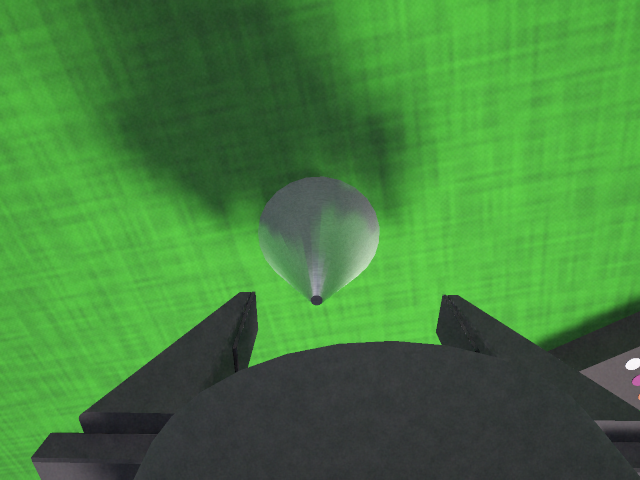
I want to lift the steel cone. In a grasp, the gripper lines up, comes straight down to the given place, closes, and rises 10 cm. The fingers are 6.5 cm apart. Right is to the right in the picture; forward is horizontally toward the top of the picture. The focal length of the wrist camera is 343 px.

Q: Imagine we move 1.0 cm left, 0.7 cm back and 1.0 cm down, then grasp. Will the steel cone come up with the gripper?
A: No
